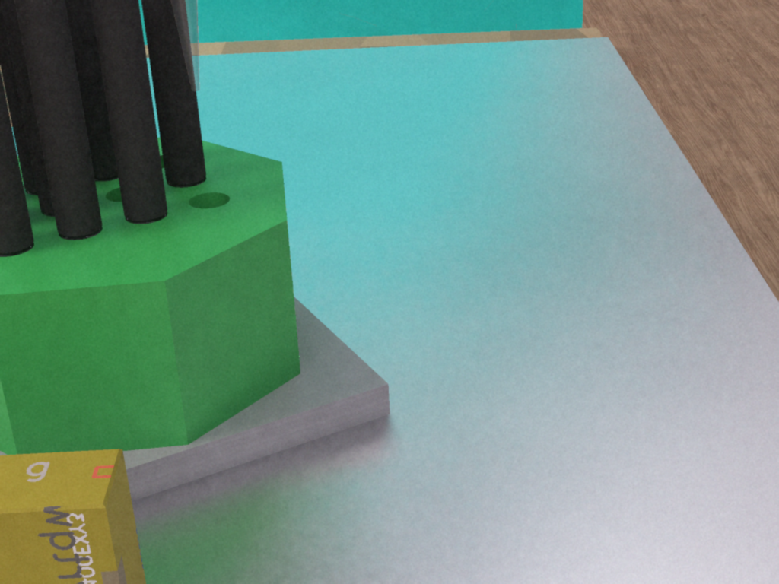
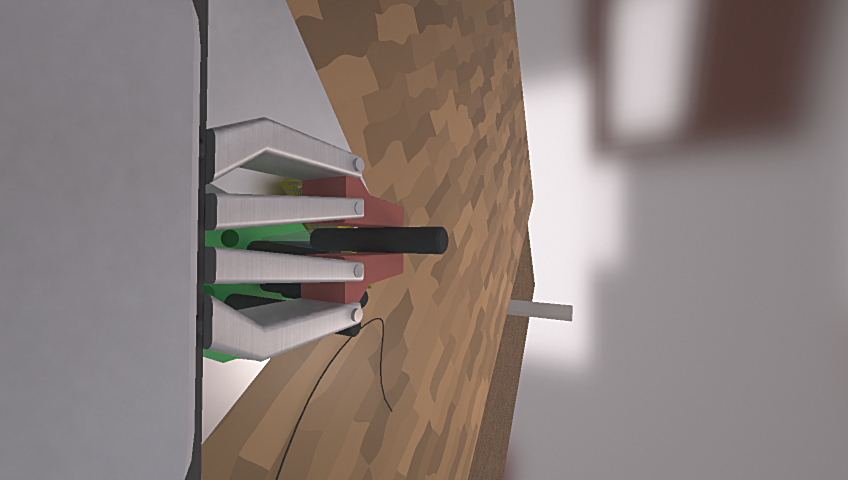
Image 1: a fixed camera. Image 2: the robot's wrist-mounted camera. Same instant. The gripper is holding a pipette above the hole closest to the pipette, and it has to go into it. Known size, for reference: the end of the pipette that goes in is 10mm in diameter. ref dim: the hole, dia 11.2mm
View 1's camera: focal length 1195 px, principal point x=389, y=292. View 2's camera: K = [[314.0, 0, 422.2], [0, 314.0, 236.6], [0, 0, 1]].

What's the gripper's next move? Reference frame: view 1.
It's lined up and straight, so guide it straight in.
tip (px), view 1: x=195, y=90
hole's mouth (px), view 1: x=209, y=200
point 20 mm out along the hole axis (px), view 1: x=200, y=130
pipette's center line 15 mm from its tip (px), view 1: x=188, y=33
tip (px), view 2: x=262, y=238
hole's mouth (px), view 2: x=230, y=238
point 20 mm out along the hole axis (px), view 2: x=250, y=238
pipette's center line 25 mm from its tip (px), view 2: x=293, y=239
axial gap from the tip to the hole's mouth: 31 mm
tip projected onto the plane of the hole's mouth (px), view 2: x=229, y=238
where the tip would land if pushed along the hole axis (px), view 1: x=209, y=200
